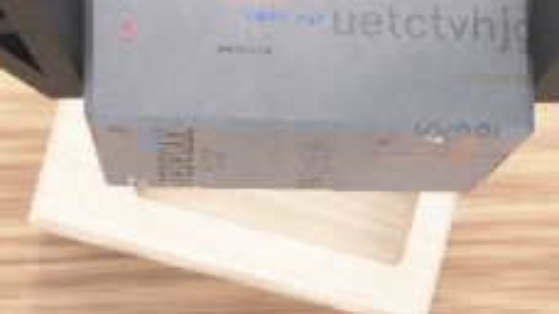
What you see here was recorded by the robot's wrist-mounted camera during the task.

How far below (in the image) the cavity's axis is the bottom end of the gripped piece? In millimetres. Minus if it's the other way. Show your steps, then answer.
Leading end at (293, 113), cavity at (284, 174)
Gap along the axis ≈ 57.0 mm
Pushed straight in, it lands at (263, 163)
Its miss has a component of 9.9 px toward the top of the picture
Scale that way ≈ 5.72 px/mm
Offset = 9.9 / 5.72 = 1.7 mm
=> -1.7
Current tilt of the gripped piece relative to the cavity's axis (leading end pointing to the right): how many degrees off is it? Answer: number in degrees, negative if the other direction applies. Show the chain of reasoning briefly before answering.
Leading end at (293, 113)
20 mm back along its center line: (308, 63)
If it were straight, that would be at (309, 85)
The difference has a component of 1.5 px to the left
At about 8.79 px/mm, that's 1.5 / 8.79 = 0.2 mm
Its top leans asin(0.2 / 20) = 1° that way, so its leading end points to the right
=> 1
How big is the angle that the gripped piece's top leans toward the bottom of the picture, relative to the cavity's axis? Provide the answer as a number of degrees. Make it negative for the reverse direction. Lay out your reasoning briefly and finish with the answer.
Leading end at (293, 113)
20 mm back along its center line: (308, 63)
If it were straight, that would be at (309, 85)
The difference has a component of 22.4 px toward the top of the picture
At about 8.85 px/mm, that's 22.4 / 8.85 = 2.5 mm
Its top leans asin(2.5 / 20) = 7° that way, so its leading end points toward the bottom of the picture
=> -7
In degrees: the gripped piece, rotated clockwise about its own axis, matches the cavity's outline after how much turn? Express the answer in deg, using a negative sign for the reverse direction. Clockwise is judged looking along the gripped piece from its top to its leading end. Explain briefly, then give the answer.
Across its leading end, its midline runs from (111, 107) to (466, 118)
Matched to the cavity, that would run from (117, 63) to (462, 161)
So it's rolled about 15° anticlockwise
=> 15
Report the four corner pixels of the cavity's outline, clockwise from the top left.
(163, 75), (430, 154), (401, 269), (132, 195)
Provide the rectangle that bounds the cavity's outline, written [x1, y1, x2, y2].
[132, 75, 430, 269]
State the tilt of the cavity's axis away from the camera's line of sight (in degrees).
8°
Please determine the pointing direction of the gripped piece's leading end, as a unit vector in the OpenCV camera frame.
[-0.18, 0.10, 0.98]
